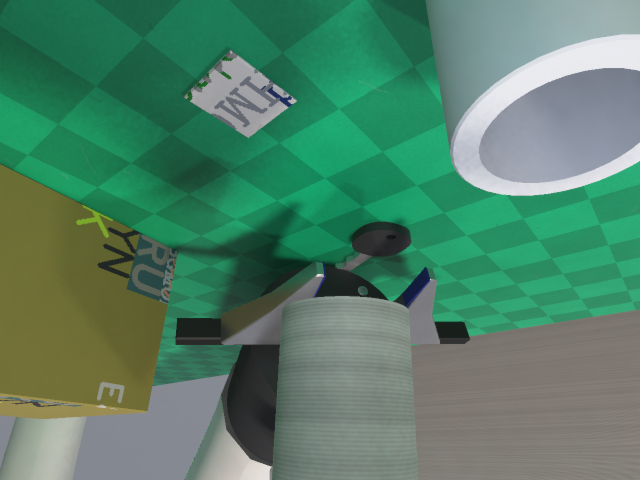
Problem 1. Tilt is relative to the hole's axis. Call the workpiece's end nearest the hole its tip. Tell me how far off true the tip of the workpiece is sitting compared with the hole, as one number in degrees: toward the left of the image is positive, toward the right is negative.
-2.3°
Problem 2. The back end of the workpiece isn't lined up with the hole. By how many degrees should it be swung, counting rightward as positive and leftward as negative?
+2.3°
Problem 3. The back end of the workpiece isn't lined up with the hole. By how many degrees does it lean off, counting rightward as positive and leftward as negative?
-2.3°
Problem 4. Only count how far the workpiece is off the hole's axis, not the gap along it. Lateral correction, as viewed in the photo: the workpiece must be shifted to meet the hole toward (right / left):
Right
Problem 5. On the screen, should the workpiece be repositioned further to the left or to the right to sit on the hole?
It should be repositioned further to the right.
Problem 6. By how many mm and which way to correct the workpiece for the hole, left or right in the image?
34.6 mm right
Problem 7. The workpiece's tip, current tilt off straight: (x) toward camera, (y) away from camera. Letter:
x
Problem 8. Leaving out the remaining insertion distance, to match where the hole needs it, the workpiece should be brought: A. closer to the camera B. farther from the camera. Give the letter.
A
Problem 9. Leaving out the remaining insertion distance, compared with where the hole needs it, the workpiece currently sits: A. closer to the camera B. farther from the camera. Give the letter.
B
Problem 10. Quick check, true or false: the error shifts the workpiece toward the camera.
False
